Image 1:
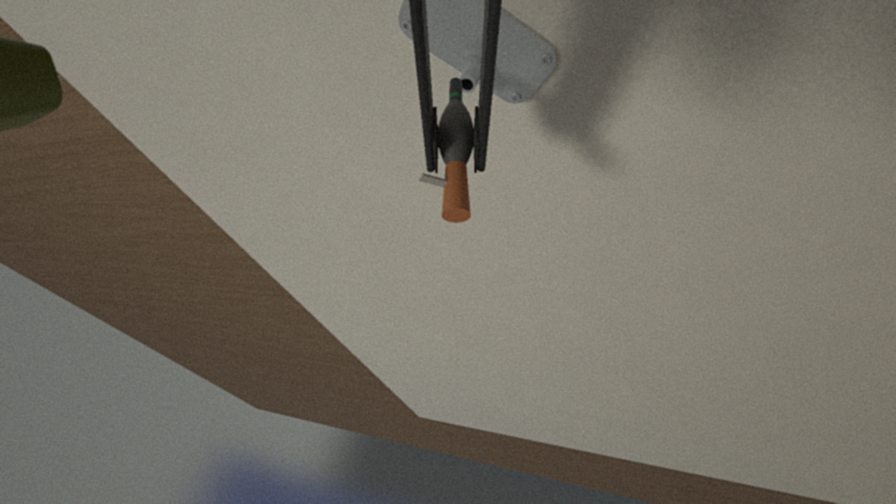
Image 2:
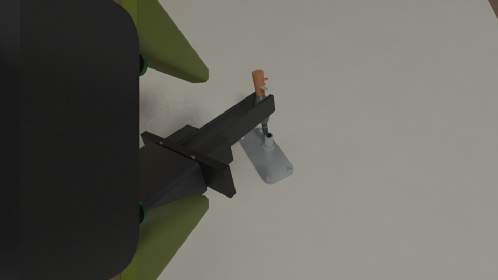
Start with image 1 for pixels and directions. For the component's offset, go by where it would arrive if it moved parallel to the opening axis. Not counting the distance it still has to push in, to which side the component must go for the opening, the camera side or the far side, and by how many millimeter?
To the far side, 8 mm.

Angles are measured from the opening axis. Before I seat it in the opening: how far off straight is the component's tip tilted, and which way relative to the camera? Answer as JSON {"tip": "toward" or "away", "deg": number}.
{"tip": "toward", "deg": 5}

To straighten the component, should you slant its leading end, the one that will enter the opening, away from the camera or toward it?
away

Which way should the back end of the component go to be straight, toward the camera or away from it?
Toward the camera, by 5°.

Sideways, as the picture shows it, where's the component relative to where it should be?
Too far left

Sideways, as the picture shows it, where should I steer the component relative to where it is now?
Further right

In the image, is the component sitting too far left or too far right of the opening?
Left

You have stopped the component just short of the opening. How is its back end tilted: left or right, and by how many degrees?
Right, 18°

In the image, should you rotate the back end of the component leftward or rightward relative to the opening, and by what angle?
Leftward, 18°
